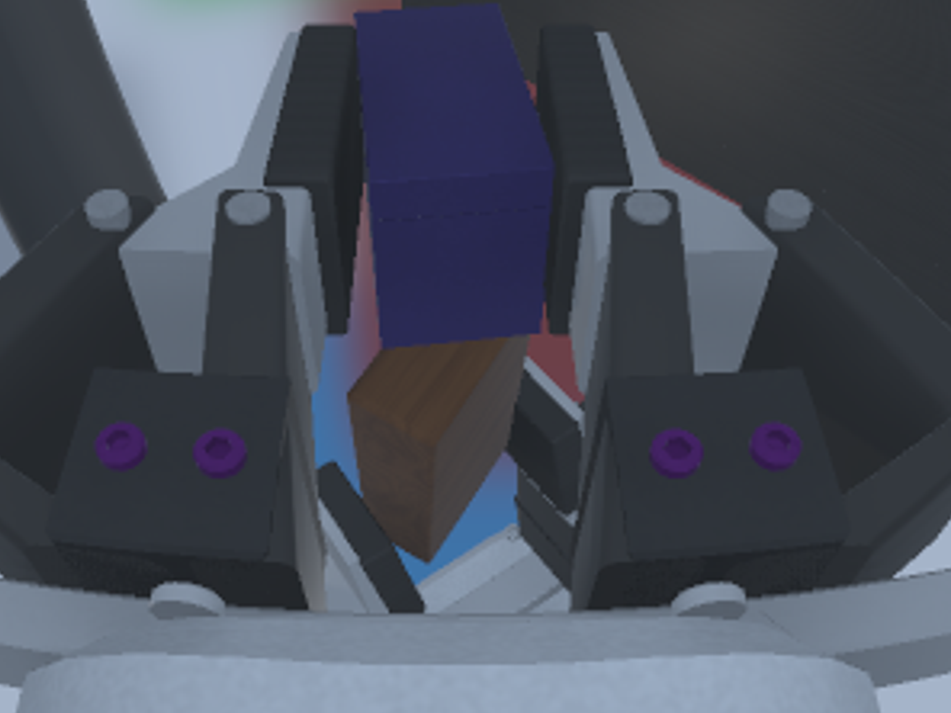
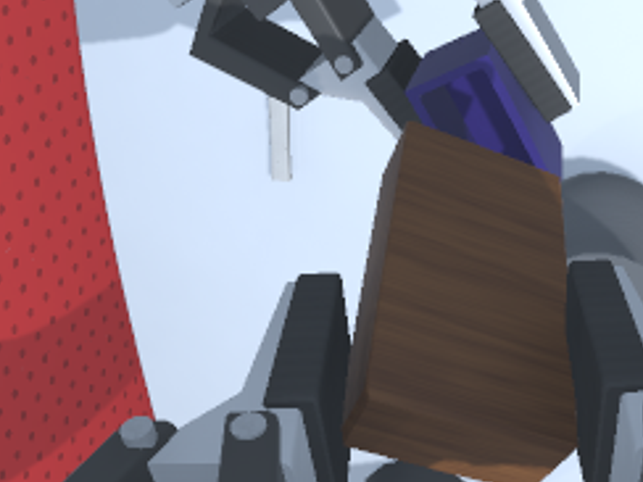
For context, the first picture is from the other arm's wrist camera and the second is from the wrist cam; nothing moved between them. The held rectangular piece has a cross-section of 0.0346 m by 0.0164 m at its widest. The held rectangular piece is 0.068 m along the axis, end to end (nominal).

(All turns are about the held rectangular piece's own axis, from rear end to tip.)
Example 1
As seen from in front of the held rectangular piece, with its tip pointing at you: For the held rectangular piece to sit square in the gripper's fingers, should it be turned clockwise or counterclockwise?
Clockwise
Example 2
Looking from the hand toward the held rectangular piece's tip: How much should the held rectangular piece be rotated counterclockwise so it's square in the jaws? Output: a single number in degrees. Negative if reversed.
24.9
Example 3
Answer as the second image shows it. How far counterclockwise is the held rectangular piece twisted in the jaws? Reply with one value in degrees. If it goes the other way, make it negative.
-24.9
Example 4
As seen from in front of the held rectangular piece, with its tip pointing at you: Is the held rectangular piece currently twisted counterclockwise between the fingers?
Yes
